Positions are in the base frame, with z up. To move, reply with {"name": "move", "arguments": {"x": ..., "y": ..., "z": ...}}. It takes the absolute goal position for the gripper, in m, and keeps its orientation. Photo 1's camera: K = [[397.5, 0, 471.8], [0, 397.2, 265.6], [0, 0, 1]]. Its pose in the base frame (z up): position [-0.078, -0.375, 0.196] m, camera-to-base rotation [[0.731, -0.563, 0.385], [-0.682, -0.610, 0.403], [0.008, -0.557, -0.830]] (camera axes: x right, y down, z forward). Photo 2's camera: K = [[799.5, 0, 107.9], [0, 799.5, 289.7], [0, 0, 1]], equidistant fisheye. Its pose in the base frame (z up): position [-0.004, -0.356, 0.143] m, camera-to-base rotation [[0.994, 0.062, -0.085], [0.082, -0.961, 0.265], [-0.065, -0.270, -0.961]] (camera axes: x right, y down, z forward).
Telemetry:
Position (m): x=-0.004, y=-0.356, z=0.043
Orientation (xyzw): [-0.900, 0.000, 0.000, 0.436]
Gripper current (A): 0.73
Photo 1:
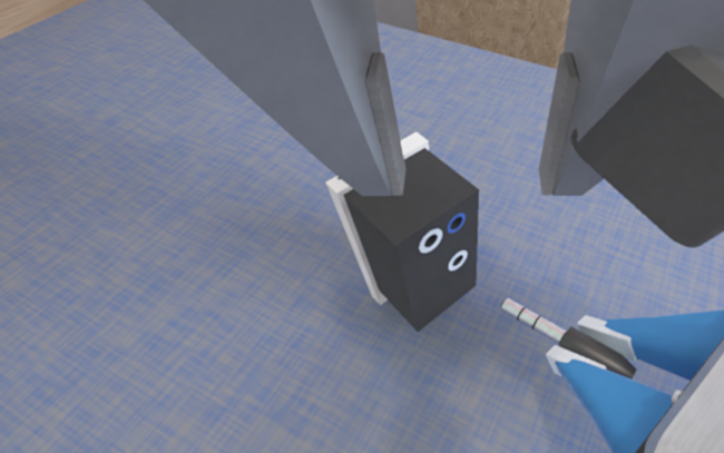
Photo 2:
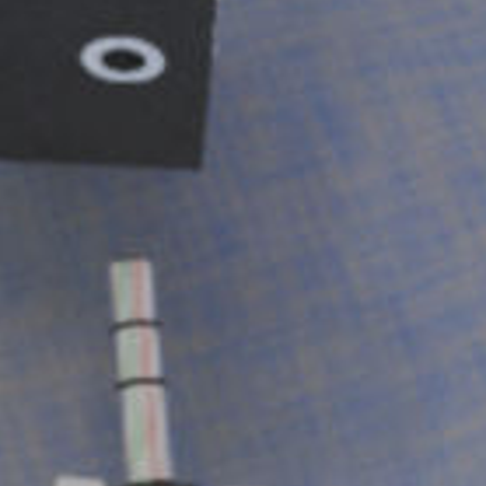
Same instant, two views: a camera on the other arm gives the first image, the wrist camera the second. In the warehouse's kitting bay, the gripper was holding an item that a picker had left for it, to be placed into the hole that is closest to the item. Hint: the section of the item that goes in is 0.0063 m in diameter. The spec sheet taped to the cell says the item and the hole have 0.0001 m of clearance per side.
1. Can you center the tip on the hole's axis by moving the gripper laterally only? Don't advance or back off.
{"name": "move", "arguments": {"x": -0.007, "y": -0.356, "z": 0.050}}
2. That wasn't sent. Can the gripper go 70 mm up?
{"name": "move", "arguments": {"x": -0.004, "y": -0.356, "z": 0.113}}
